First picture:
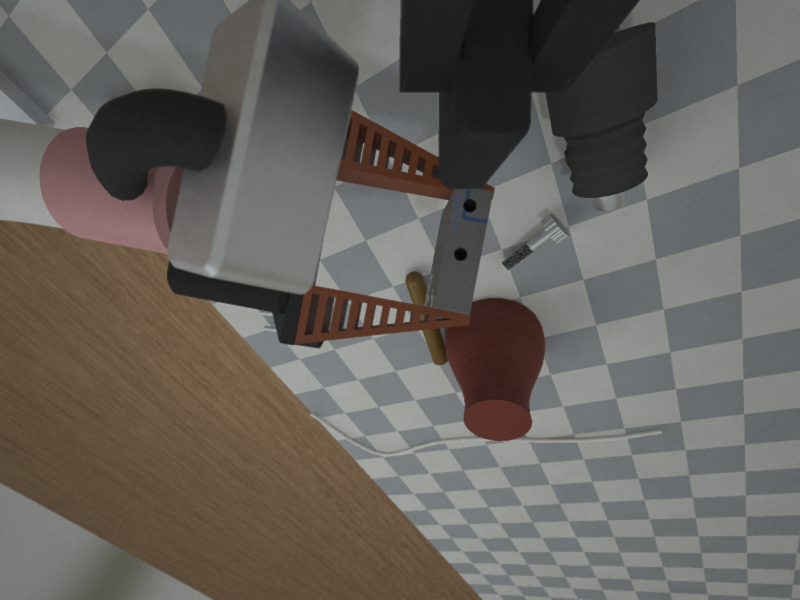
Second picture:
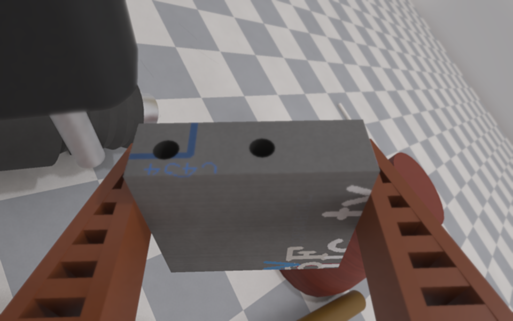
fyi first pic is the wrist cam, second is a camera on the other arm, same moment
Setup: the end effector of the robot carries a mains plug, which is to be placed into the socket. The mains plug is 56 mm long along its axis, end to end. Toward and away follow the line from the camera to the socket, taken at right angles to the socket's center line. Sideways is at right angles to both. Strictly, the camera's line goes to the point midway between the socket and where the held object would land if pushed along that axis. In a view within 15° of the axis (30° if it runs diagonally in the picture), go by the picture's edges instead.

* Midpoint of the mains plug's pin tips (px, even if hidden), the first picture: (456, 143)
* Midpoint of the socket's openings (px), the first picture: (465, 230)
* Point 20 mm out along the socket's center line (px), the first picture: (477, 218)
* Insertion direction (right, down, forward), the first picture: [0.01, -0.01, 1.00]
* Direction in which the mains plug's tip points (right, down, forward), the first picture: [0.02, -0.06, 1.00]
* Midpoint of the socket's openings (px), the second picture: (214, 148)
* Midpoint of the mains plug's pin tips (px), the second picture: (28, 167)
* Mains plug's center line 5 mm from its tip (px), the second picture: (13, 146)
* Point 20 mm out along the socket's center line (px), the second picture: (201, 60)
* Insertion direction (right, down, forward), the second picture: [0.00, 0.65, 0.76]
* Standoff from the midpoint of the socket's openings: 7.6 mm
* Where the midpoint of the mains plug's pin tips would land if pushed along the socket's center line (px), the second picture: (51, 194)
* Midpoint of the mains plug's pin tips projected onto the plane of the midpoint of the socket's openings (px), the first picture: (452, 152)
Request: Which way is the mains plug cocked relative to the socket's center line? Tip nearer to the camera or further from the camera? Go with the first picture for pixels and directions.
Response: Further
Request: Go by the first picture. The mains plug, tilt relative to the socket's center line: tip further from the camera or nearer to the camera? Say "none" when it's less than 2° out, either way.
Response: Further
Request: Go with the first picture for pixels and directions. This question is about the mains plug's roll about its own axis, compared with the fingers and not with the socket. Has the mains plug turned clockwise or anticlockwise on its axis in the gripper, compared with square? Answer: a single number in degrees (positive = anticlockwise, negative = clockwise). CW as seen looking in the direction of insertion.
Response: 0.0
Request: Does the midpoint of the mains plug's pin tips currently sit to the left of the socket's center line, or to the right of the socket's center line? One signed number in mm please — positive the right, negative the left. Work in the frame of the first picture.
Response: -19.1
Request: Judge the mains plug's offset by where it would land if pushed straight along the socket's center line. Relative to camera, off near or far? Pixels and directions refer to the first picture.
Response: Far
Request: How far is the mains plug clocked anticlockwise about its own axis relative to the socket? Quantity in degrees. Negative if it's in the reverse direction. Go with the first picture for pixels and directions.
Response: 10.7
